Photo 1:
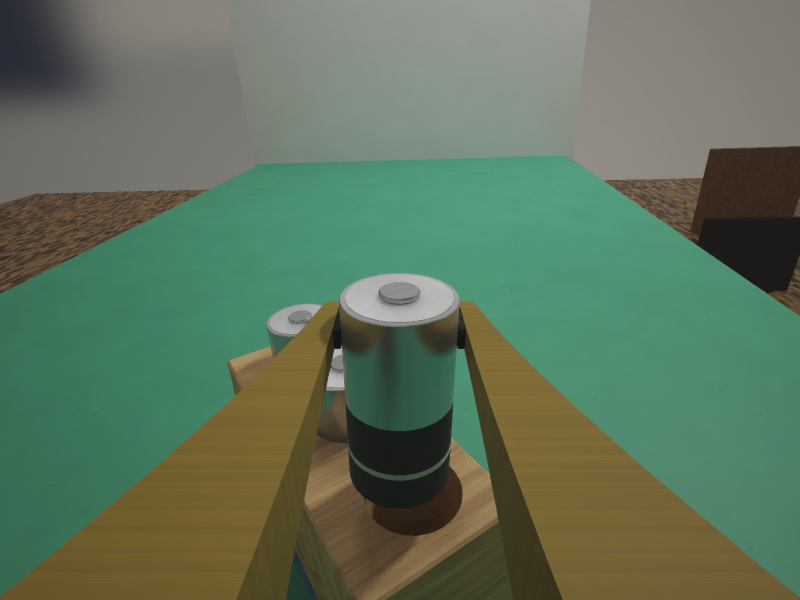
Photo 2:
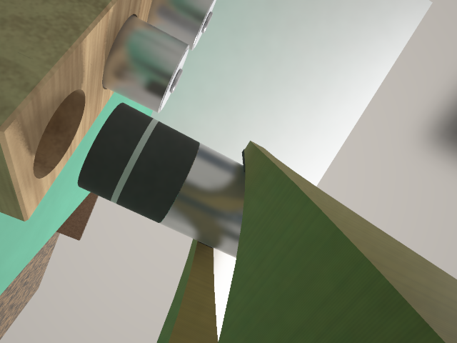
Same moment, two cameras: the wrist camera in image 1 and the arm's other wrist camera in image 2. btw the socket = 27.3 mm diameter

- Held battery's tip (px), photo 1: (399, 467)
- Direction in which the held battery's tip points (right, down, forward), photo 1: [0.00, 0.91, 0.42]
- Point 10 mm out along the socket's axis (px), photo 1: (411, 463)
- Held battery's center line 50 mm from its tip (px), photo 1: (399, 295)
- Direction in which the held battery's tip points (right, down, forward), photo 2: [-0.87, -0.45, -0.21]
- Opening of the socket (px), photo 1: (413, 490)
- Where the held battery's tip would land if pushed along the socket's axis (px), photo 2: (61, 126)

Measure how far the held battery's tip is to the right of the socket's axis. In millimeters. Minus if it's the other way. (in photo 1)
-3.4

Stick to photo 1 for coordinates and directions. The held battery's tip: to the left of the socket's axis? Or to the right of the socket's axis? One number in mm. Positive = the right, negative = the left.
-3.4

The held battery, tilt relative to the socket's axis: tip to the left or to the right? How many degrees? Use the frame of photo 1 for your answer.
Left, 2.5 degrees

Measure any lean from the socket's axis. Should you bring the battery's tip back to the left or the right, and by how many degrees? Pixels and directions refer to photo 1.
The right, 2.5°
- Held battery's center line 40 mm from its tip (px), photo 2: (227, 205)
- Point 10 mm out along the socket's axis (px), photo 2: (96, 149)

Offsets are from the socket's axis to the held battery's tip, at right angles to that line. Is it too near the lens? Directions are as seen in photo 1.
Yes
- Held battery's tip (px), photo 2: (100, 143)
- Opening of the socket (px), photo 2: (61, 134)
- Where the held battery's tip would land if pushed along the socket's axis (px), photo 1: (401, 497)

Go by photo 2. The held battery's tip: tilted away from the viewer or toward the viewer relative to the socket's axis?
Toward

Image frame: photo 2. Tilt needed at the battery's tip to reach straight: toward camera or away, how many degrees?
Away, 1.5°
